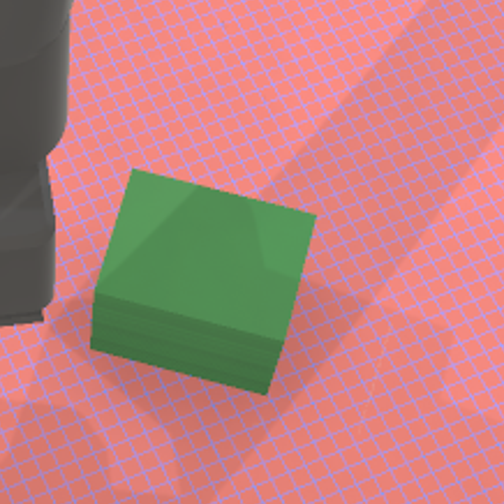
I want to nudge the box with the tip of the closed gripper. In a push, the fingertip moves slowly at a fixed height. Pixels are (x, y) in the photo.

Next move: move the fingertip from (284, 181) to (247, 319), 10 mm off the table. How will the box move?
It slides, and turns clockwise by about 55° (seen from above).
